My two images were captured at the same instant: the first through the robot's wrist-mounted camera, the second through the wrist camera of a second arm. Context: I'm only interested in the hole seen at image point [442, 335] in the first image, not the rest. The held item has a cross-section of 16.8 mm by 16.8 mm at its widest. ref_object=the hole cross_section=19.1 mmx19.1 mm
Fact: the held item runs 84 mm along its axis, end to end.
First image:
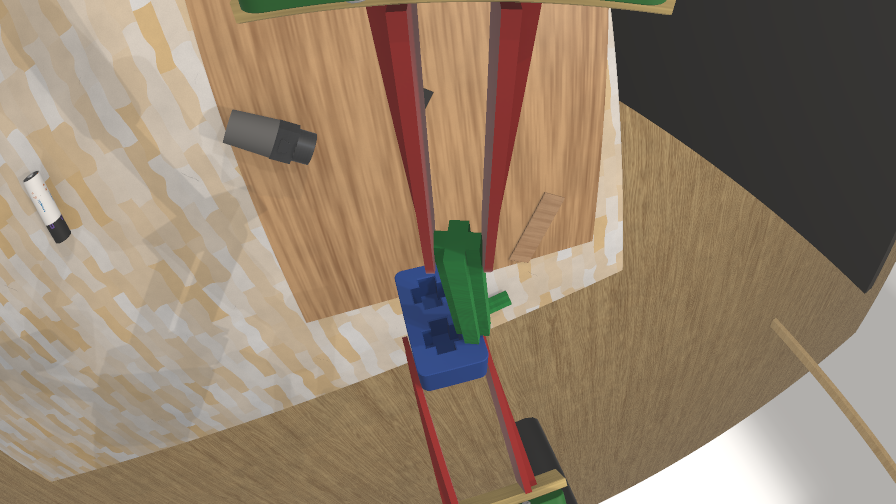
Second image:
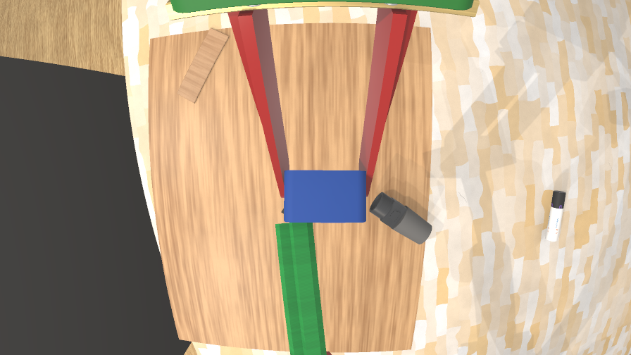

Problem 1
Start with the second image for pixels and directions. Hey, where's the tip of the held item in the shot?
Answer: (293, 222)
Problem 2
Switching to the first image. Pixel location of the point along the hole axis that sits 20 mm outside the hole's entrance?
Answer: (439, 316)
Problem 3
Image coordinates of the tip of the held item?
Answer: (473, 328)
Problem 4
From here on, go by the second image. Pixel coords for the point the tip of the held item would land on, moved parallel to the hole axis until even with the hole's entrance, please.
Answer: (293, 219)
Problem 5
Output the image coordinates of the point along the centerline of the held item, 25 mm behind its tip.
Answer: (298, 273)
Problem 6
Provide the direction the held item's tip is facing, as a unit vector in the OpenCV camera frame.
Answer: [-0.10, -0.98, 0.14]
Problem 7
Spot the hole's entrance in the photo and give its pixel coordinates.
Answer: (327, 220)
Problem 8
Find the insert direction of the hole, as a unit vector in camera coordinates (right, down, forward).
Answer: [0.00, -1.00, 0.07]
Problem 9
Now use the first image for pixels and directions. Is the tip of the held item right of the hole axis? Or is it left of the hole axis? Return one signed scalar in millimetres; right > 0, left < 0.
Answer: 16.2
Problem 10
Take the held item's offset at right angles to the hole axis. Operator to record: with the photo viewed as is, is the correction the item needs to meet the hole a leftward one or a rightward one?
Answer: Leftward
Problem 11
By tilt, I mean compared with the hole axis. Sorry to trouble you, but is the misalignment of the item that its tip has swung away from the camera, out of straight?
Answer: Yes
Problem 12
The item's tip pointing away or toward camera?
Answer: away
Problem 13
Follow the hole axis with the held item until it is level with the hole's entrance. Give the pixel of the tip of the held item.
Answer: (473, 329)
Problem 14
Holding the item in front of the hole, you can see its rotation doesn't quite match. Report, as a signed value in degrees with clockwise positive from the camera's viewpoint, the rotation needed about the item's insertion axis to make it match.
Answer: -23 degrees
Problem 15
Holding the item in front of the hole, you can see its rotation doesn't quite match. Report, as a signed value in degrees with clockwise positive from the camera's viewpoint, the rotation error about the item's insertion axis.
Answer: +23 degrees
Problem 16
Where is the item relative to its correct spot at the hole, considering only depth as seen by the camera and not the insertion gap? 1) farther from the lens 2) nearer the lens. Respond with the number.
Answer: 1
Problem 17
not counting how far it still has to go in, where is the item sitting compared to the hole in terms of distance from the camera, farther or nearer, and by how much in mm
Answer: farther, 2.3 mm
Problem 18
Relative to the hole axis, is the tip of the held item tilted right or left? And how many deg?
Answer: Right, 5°
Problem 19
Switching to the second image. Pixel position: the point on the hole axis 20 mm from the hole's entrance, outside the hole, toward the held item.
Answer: (326, 260)
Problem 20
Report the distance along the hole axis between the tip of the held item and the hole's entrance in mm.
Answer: 1.2 mm
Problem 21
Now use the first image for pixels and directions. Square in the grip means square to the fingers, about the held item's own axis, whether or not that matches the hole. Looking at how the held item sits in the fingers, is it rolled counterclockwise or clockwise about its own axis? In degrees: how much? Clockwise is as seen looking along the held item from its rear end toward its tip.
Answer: Clockwise, 8°
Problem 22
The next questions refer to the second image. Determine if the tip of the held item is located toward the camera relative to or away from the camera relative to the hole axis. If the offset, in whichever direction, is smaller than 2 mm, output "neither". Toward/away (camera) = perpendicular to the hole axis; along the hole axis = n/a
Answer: neither
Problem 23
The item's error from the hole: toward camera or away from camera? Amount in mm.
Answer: Toward camera, 1.1 mm.
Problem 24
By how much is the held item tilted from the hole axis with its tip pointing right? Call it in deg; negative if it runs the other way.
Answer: -6
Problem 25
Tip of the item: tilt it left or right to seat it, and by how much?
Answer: Right by 6°
